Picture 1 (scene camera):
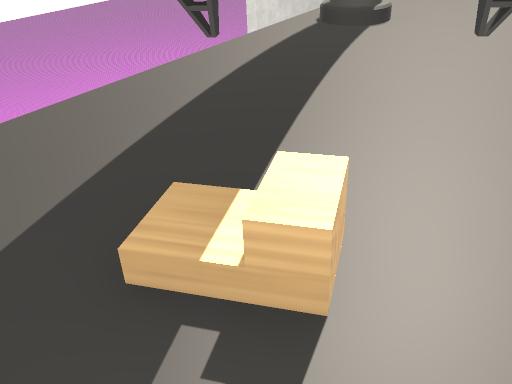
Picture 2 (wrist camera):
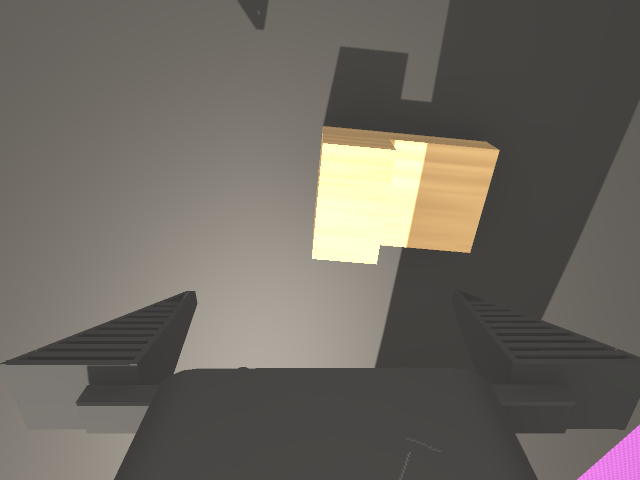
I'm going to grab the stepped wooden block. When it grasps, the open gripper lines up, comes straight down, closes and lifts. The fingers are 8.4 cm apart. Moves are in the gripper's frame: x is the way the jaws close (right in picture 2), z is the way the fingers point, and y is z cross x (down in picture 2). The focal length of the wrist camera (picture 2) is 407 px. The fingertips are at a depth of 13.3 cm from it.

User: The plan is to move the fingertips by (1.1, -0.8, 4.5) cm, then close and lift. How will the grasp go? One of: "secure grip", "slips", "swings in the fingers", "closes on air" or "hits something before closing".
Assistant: closes on air
